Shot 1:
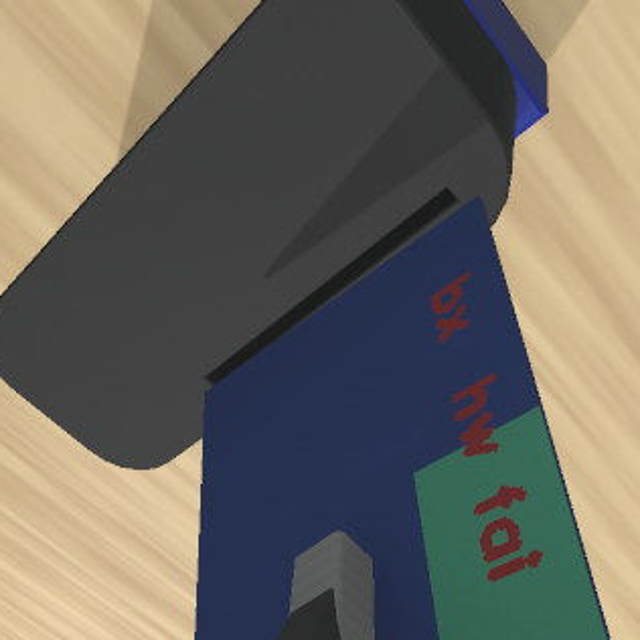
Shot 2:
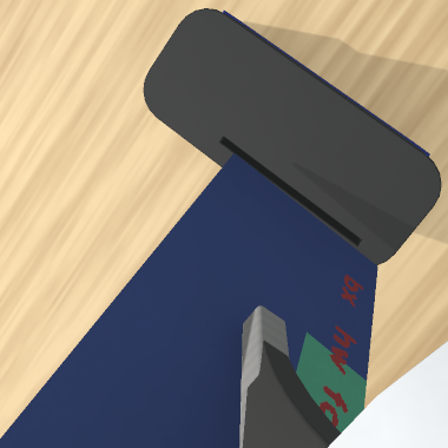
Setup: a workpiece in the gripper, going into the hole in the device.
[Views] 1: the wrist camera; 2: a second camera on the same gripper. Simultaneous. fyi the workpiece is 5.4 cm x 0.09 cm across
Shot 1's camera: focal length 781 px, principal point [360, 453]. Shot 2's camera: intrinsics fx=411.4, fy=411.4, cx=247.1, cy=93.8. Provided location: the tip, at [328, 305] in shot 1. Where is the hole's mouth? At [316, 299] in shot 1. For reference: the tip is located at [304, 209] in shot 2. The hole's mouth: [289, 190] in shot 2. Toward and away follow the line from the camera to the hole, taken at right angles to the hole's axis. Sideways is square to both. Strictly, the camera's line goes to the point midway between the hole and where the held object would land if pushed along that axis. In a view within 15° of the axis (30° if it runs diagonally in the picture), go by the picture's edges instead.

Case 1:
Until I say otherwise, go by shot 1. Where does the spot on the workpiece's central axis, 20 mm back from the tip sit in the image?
[337, 409]
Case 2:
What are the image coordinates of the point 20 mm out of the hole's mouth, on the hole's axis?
[286, 367]
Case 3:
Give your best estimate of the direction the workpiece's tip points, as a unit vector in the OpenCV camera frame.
[-0.09, -0.80, 0.59]
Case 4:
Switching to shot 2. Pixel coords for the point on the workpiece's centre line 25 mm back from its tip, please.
[281, 267]
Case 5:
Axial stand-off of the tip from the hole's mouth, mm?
10 mm
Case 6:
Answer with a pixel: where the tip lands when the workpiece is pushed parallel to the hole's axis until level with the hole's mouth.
[305, 199]
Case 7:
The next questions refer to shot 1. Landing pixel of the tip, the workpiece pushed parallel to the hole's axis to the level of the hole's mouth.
[340, 275]
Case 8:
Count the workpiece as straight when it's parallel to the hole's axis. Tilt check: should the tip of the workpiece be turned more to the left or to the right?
right
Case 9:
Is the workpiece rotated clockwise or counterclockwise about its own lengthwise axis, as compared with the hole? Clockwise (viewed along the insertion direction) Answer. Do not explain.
clockwise
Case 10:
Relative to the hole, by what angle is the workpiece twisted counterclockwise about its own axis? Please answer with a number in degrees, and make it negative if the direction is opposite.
-3
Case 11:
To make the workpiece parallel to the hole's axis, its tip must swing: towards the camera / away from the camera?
away
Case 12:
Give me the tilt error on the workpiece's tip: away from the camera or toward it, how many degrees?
Toward the camera, 7°
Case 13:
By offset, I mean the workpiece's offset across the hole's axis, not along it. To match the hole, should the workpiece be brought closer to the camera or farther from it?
Farther
